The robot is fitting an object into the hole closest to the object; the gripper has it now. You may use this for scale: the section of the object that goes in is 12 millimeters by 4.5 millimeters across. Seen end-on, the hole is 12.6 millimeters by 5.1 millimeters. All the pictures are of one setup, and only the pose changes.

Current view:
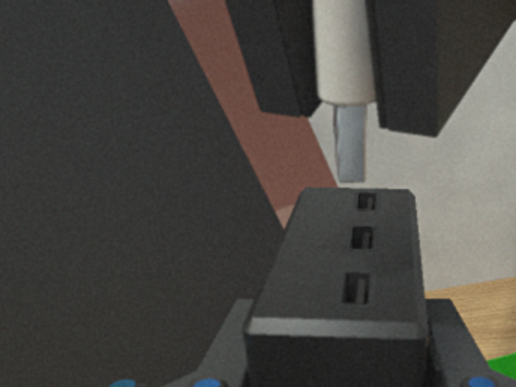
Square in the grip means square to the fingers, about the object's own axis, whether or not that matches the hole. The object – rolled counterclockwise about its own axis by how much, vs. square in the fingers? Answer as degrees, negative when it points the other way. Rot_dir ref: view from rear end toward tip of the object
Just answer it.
32

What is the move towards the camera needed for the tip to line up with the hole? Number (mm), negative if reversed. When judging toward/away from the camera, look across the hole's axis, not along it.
2.2

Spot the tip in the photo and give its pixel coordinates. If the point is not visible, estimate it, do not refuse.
(349, 168)

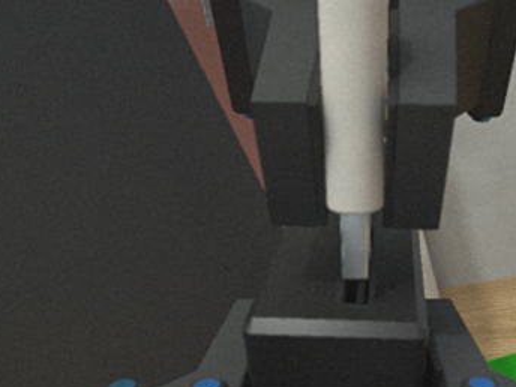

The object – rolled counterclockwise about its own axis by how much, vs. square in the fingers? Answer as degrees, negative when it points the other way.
0

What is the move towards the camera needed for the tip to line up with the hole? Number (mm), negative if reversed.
-1.5

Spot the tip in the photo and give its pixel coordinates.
(356, 264)

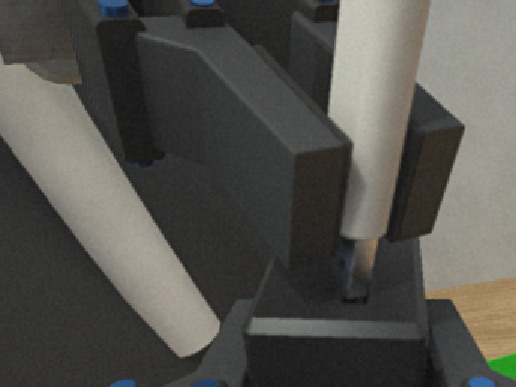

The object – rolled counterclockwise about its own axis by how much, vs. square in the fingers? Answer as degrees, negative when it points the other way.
0

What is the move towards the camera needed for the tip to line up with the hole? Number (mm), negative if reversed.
0.2

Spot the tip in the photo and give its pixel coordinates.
(342, 282)

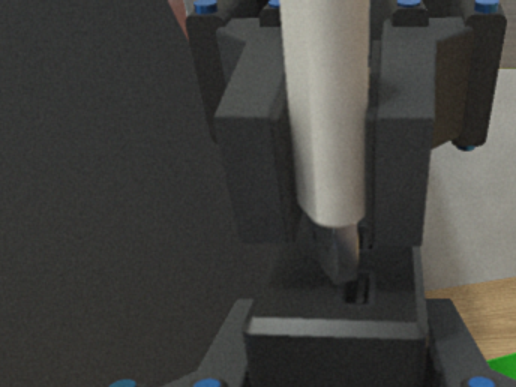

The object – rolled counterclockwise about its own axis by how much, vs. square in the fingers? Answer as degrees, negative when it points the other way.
31

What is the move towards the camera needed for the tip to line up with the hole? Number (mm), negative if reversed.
0.3

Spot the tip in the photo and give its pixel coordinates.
(332, 266)
